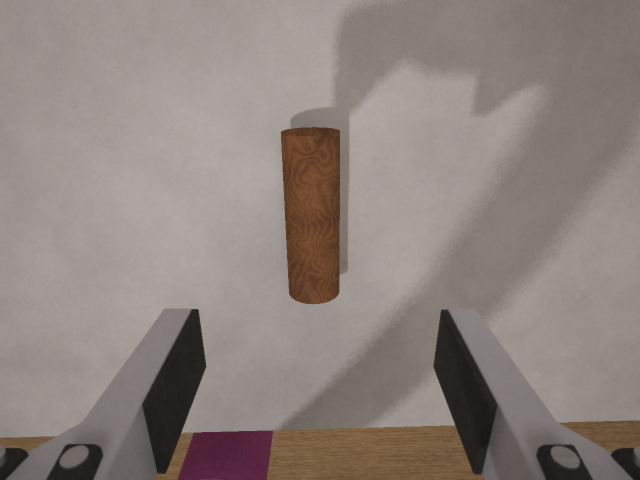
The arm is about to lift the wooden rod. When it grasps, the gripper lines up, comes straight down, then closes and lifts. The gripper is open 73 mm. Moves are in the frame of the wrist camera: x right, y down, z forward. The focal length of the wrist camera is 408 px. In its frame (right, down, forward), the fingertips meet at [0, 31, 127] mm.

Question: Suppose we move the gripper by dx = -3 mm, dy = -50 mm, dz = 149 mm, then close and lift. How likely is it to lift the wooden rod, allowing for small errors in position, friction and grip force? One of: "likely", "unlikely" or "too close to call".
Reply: likely

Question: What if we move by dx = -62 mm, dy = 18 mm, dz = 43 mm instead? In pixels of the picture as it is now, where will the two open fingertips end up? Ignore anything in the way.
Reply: [85, 356] and [259, 356]

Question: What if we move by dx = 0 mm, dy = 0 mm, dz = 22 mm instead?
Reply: [220, 323] and [419, 323]

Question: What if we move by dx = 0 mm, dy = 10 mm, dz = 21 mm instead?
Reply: [219, 353] and [420, 353]

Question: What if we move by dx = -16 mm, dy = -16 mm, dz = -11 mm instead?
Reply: [136, 290] and [391, 290]
